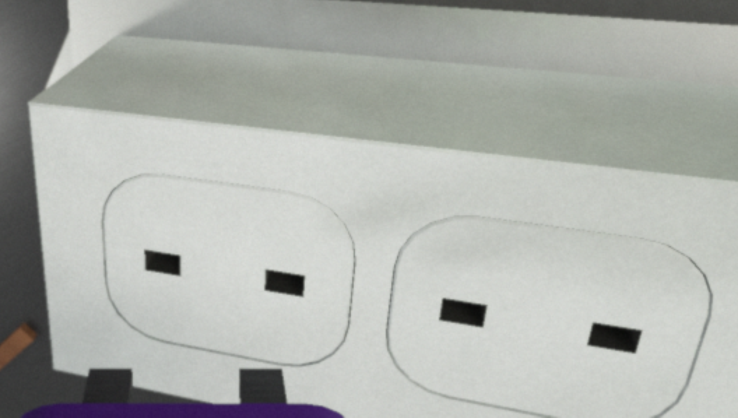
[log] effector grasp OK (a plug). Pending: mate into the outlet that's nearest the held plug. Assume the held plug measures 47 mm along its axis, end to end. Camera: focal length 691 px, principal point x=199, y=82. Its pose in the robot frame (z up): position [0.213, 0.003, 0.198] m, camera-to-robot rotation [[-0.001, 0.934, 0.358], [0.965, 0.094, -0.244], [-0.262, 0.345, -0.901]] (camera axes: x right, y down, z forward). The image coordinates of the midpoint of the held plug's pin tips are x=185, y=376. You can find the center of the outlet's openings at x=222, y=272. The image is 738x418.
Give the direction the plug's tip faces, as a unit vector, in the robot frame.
[0.02, -0.26, -0.96]

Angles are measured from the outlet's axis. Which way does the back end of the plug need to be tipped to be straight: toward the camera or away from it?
The back end needs to be tipped away from the camera.

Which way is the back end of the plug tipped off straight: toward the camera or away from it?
The back end is tipped toward the camera.

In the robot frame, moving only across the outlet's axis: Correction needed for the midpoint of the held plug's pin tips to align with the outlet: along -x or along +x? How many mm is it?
2.8 mm -x

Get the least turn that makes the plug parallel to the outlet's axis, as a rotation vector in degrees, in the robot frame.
[15, 1, 0]

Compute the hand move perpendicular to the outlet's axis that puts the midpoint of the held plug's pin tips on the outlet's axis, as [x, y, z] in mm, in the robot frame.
[-2.8, 0.2, 0.0]

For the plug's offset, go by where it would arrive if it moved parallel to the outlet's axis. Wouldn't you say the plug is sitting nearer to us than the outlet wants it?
No

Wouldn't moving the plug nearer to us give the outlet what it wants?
Yes

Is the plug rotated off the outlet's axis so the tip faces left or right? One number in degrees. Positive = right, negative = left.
-14.2
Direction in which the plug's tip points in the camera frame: [0.00, -0.34, 0.94]
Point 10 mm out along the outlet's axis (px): x=207, y=309

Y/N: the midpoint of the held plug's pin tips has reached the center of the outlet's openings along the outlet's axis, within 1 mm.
No
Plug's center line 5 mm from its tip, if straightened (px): x=176, y=402
